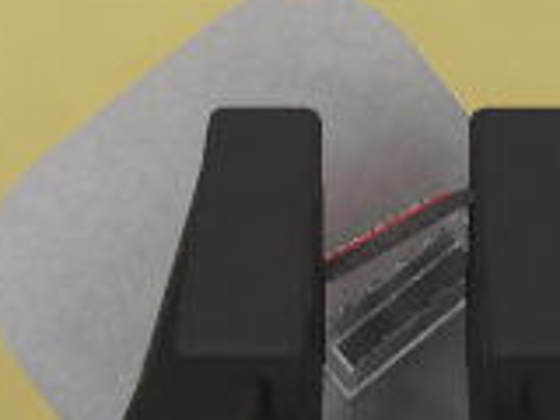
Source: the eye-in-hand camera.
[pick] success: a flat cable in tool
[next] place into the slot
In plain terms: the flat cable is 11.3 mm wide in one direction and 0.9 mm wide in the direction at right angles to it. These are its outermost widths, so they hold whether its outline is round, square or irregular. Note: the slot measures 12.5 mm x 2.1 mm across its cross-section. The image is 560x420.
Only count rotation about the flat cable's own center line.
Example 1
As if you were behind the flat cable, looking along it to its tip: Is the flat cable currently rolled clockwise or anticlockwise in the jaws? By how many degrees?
Anticlockwise, 29 degrees
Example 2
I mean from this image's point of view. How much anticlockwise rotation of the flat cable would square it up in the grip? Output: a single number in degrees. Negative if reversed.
-29
